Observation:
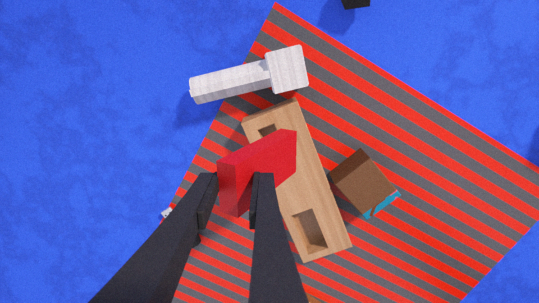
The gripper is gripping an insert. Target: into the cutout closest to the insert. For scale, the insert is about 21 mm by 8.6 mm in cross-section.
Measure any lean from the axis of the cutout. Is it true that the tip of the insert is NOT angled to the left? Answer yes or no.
yes
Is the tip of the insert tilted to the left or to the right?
The tip is tilted to the right.
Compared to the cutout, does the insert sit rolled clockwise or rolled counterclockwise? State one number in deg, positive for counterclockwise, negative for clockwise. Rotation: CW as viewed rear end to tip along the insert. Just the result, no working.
-22.2
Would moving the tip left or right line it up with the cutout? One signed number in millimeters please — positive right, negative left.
-7.7
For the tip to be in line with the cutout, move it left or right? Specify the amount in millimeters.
Left, 7.7 mm
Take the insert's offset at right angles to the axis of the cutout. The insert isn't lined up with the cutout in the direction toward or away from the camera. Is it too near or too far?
Too near
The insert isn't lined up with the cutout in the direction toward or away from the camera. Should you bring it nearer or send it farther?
Farther
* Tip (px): [288, 150]
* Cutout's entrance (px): [273, 144]
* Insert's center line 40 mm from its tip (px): [239, 182]
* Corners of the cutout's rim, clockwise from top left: [257, 130], [273, 124], [288, 158], [272, 164]
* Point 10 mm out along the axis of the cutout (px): [273, 150]
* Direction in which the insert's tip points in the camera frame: [0.52, -0.31, 0.80]
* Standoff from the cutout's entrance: 28.3 mm
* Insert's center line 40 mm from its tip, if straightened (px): [295, 184]
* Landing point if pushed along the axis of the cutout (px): [285, 135]
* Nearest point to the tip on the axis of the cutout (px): [273, 161]
